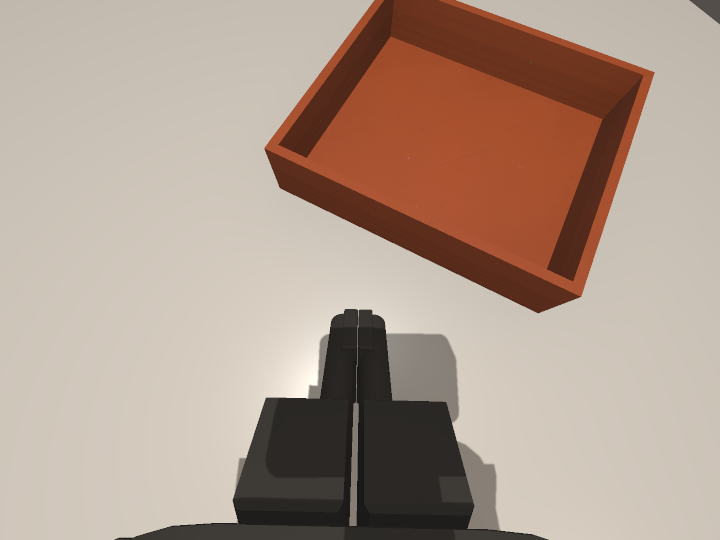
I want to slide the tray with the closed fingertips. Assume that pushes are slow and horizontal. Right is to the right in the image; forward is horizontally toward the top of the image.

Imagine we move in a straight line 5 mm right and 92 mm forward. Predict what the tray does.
It slides, and turns clockwise by about 25° (seen from above).

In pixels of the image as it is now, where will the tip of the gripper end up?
[369, 131]

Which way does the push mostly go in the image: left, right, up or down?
up

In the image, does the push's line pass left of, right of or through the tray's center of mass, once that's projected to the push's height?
Left of it
